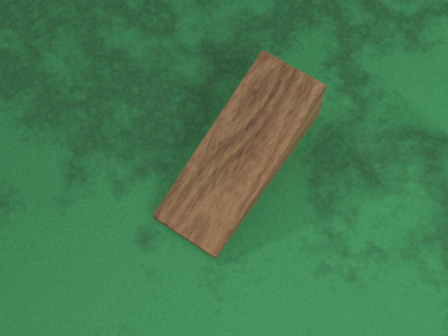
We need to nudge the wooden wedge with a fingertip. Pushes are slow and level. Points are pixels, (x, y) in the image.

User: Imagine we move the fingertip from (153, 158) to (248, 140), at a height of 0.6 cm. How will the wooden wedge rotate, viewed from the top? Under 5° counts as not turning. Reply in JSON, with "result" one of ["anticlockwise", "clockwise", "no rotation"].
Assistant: {"result": "anticlockwise"}
